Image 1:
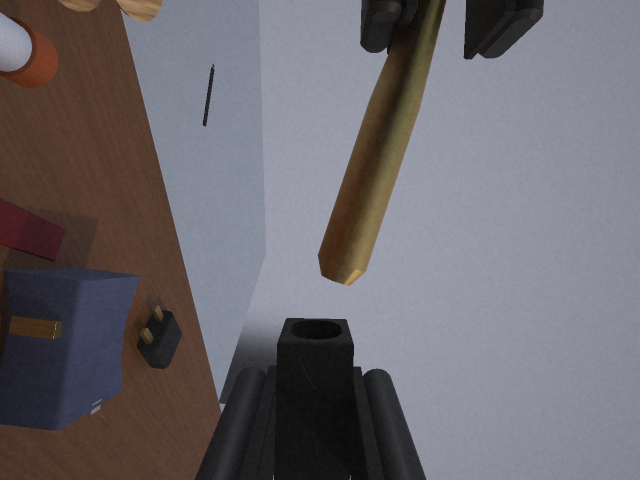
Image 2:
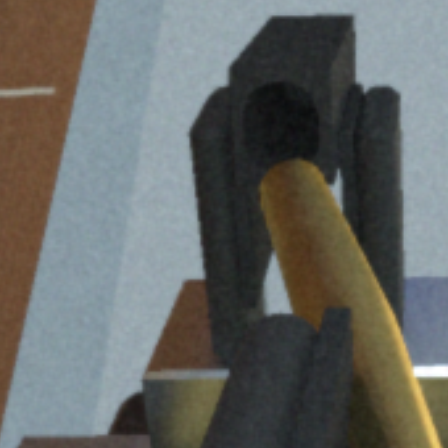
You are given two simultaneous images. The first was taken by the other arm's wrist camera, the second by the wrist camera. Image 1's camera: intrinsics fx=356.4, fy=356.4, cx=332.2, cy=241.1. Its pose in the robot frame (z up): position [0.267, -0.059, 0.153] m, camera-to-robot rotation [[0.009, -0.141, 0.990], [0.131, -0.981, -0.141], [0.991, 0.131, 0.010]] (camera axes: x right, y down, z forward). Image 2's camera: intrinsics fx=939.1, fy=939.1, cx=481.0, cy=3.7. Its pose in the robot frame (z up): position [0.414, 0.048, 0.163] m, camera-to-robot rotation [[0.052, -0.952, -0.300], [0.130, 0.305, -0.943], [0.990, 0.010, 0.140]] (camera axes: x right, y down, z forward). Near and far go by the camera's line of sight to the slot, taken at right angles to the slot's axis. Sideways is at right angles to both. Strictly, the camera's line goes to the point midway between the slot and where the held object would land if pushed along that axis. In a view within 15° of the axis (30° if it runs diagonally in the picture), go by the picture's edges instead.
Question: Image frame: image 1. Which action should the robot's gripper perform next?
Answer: Swing the held spatula handle's back end 17 degrees left and 3 degrees toward the camera, pivoting on its leading end. Twist it 24 degrees clockwise, as seen from its back end. Move the held spatula handle 4 mm left and 5 mm away from the camera. Then guide it straight in.

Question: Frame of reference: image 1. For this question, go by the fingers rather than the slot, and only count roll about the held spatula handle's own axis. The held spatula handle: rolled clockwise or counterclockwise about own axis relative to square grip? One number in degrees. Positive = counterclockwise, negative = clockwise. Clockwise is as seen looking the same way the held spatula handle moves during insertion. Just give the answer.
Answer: 25

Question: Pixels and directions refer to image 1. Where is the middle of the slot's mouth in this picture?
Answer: (316, 328)

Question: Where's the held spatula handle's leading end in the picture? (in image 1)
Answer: (335, 280)

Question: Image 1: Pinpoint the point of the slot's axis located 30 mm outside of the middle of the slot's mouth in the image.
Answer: (319, 203)

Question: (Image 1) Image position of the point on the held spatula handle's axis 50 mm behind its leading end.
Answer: (405, 69)

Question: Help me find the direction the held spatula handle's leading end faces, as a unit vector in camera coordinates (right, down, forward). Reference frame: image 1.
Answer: [-0.32, 0.95, -0.02]

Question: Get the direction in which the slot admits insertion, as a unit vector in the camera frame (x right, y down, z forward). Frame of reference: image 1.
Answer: [-0.03, 1.00, 0.04]

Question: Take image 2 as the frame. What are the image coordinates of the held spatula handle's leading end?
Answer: (294, 192)

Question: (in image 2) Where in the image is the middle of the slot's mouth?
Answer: (281, 128)

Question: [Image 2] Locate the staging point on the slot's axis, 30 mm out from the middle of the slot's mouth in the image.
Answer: (240, 207)

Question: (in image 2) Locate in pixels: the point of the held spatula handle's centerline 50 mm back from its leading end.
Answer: (363, 364)

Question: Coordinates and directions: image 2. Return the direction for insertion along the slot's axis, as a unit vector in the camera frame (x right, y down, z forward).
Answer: [-0.03, -0.21, 0.98]

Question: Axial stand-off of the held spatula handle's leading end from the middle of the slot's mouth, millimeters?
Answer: 13 mm

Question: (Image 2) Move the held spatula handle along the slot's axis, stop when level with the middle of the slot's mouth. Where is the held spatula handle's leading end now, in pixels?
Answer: (307, 160)

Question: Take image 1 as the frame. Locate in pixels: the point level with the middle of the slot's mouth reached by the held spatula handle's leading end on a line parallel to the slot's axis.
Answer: (333, 336)
